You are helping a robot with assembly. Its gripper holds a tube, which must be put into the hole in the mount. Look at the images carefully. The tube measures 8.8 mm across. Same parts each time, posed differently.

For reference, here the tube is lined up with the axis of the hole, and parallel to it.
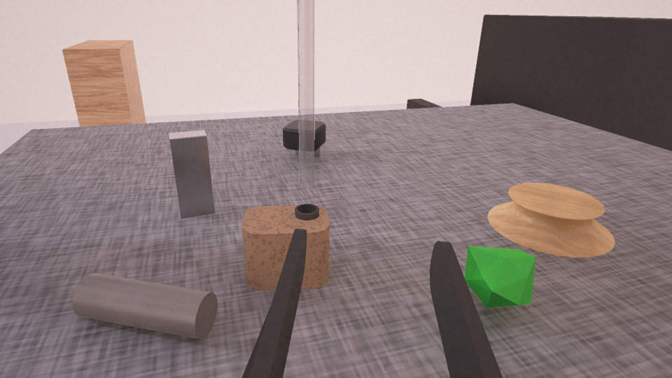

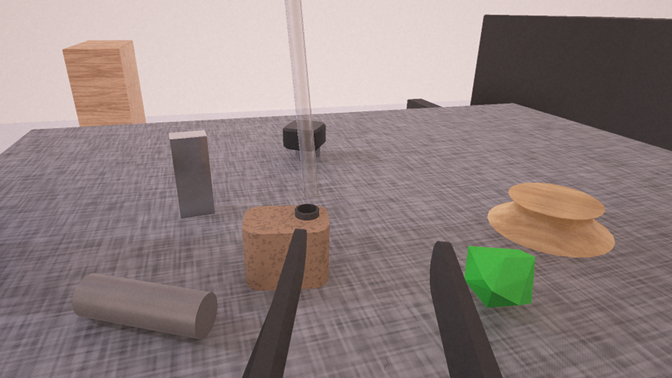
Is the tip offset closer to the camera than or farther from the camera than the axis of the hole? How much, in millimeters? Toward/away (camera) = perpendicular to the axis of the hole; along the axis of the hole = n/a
Closer, 0.5 mm

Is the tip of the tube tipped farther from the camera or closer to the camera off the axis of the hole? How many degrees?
Closer, 6°
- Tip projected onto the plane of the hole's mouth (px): (311, 209)
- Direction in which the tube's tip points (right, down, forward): [0.08, 0.95, 0.30]

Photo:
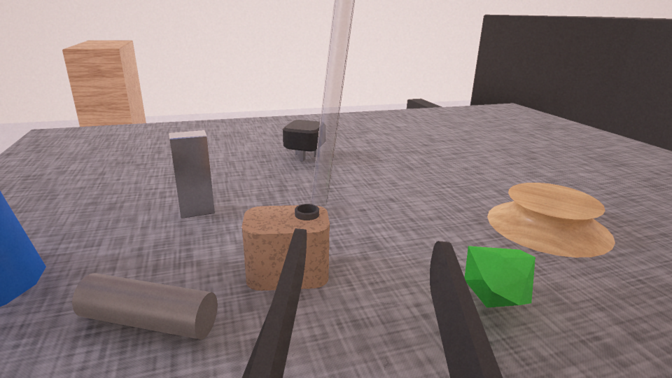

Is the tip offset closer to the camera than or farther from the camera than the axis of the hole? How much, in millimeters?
Closer, 28.1 mm

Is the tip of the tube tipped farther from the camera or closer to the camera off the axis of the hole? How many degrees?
Farther, 3°
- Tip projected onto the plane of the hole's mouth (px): (318, 231)
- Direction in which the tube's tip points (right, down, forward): [-0.12, 0.89, 0.43]

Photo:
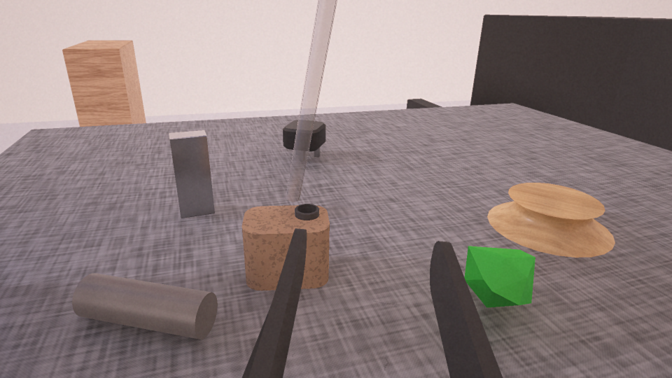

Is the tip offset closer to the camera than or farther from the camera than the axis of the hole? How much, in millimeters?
Farther, 10.0 mm

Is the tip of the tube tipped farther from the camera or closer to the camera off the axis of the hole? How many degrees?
Farther, 14°
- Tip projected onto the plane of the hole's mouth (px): (292, 201)
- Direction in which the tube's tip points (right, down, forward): [-0.19, 0.79, 0.58]

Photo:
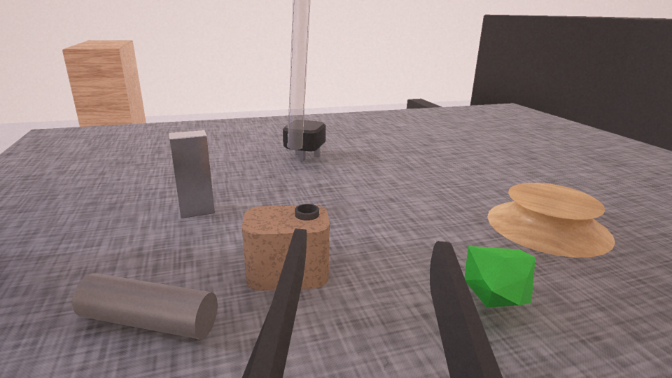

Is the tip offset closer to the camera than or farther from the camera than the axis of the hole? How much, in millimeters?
Farther, 7.7 mm

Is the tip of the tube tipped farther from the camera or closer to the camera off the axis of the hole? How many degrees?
Farther, 4°
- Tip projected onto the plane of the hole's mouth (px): (295, 203)
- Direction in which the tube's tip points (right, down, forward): [-0.08, 0.88, 0.46]

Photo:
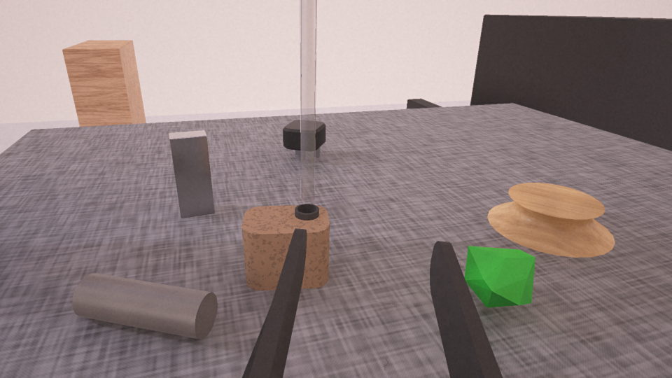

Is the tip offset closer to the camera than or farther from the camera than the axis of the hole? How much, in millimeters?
Farther, 13.0 mm

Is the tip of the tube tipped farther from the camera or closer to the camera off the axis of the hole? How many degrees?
Farther, 3°
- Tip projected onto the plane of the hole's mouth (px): (307, 199)
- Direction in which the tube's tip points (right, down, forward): [-0.03, 0.89, 0.45]

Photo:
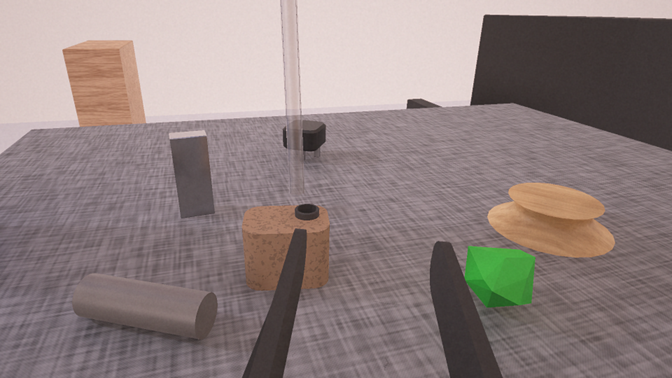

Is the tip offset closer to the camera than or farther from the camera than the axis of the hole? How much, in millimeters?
Closer, 4.2 mm

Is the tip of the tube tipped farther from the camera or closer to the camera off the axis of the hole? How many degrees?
Closer, 7°
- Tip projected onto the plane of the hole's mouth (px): (297, 212)
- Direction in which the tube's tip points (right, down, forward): [0.02, 0.96, 0.28]

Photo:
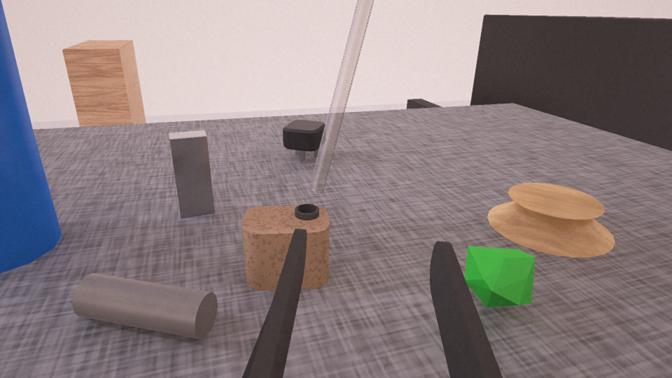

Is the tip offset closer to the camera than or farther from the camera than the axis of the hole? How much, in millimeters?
Closer, 1.6 mm

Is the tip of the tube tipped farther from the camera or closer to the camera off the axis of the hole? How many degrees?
Closer, 10°
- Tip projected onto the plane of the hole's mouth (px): (316, 209)
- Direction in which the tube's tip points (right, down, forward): [-0.25, 0.94, 0.21]
